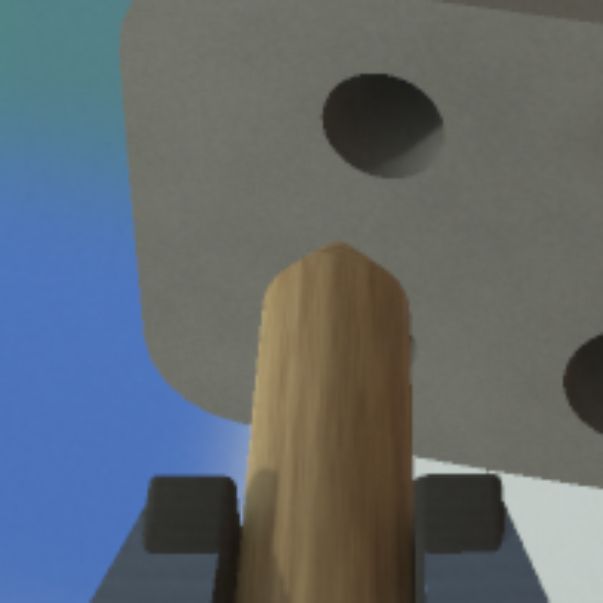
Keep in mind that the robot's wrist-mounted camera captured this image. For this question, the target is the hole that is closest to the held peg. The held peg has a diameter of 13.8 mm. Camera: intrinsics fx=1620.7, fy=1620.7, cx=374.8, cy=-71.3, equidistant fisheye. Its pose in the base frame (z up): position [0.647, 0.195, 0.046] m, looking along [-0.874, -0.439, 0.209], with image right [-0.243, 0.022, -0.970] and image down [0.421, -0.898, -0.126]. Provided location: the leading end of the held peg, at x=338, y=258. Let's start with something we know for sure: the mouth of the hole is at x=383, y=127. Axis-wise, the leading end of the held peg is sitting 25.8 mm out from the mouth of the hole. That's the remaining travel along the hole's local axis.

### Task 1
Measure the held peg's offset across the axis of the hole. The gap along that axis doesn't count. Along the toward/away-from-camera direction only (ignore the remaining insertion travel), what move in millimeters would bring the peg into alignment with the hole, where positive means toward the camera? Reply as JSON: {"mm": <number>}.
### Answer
{"mm": -2.2}

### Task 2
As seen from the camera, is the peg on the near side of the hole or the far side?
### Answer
near
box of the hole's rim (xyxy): [322, 73, 444, 178]

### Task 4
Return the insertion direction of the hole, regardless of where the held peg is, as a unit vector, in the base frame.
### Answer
[-1.00, 0.03, 0.00]

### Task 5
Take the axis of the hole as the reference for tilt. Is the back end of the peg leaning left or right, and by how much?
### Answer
Right, 13°

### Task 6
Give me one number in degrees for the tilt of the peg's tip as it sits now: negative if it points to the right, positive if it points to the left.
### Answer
+13°

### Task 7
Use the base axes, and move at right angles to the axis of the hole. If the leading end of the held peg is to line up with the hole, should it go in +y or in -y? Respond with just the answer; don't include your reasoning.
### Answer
-y

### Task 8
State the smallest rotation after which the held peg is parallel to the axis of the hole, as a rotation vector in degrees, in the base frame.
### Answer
[0, -14, -2]

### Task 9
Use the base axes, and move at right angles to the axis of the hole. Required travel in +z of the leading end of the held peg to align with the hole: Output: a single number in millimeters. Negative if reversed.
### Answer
1.8
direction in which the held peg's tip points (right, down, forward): [0.00, -0.43, 0.90]
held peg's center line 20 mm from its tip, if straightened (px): x=279, y=395
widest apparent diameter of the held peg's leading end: 42 px
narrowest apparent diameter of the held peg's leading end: 33 px

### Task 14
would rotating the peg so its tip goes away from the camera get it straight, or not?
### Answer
no

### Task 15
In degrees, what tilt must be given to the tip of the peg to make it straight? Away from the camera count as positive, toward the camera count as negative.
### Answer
-6°
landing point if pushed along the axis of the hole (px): x=399, y=116
